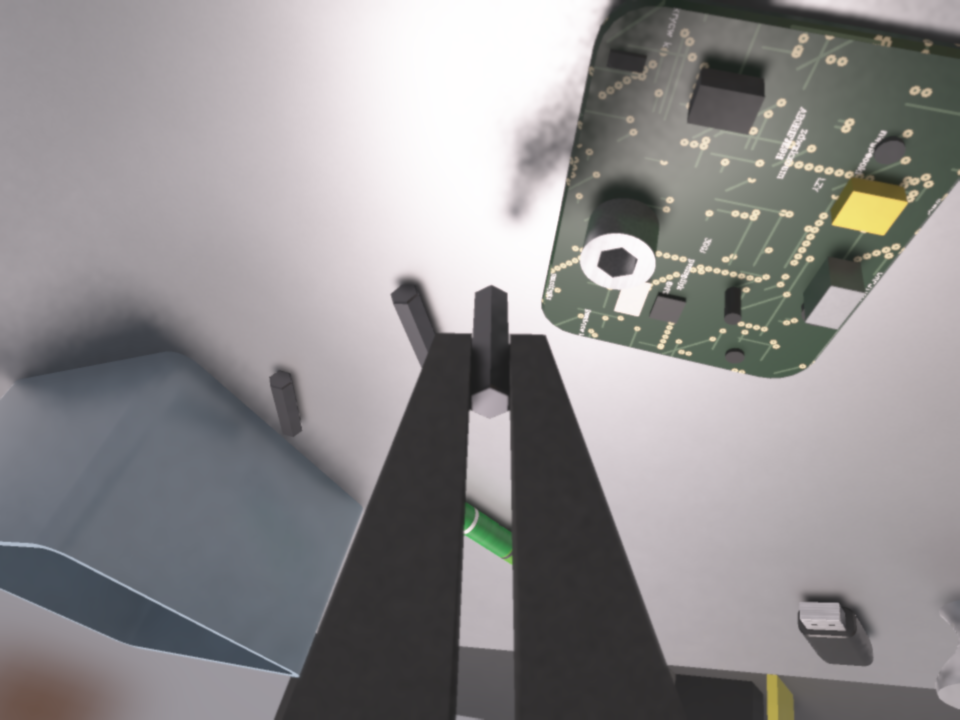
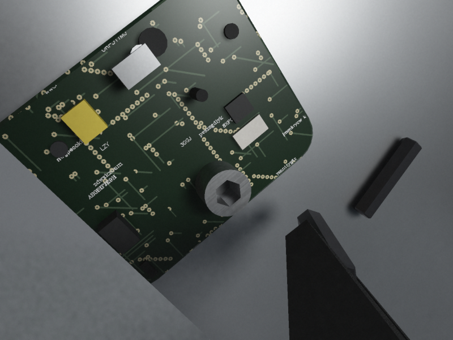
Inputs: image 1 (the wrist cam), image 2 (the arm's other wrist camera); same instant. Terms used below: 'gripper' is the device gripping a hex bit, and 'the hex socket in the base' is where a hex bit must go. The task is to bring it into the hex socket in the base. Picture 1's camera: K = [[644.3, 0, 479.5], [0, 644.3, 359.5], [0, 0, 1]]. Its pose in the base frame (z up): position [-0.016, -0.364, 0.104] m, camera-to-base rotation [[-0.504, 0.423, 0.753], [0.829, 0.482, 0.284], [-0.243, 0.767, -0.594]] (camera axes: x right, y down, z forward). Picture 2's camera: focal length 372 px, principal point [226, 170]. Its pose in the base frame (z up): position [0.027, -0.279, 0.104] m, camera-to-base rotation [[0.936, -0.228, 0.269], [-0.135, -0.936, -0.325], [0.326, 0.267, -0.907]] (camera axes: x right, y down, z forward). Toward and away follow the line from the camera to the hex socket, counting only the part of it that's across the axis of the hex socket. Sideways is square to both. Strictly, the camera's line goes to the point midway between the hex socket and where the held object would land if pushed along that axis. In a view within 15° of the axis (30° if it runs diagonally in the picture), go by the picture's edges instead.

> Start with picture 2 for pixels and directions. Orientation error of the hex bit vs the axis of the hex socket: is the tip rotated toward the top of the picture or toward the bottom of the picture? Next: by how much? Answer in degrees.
Up, 12 deg

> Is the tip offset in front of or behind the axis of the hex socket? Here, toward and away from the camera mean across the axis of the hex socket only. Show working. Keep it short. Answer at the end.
Picture 2: tip at [309, 220], hex socket at [228, 193]
Picture 1: tip at [491, 299], hex socket at [617, 262]
Let g be the gap along the axis, d the offset away from picture 2's camera, and s the offset downward in picture 2
s ≈ -8.7 mm
In picture 2 it looks 22.3 mm out along the axis: 0.46 g + 0.88 d + 0.08 s = 22.3
In picture 1 it looks 10.5 mm out along the axis: 0.68 g + 0.07 d - 0.73 s = 10.5
Solving: g = 3.6 mm, d = 24.2 mm
=> Behind

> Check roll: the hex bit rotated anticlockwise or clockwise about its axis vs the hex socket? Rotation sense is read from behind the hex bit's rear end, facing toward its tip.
Anticlockwise

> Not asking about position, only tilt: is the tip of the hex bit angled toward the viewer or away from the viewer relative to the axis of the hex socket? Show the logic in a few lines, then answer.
Tip at [309, 220]
10 mm back along its center line: [317, 235]
If it were straight, that would be at [328, 234]
The difference has a component of 7.1 px toward the viewer
At about 2.9 px/mm, that's 7.1 / 2.9 = 2.4 mm
Its rear end leans asin(2.4 / 10) = 14° that way, so its tip points away from the viewer
=> Away
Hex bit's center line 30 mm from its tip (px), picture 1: [489, 399]
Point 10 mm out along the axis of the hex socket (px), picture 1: [610, 301]
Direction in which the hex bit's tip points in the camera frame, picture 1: [0.02, -0.62, 0.78]
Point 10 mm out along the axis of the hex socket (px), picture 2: [241, 206]
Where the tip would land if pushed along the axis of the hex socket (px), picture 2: [302, 215]
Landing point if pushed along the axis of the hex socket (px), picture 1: [495, 286]

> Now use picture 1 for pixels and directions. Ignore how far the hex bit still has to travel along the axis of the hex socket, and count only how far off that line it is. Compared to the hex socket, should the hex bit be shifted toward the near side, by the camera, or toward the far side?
Toward the near side, 14.0 mm.

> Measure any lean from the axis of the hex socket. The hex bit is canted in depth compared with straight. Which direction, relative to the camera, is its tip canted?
Away from the camera
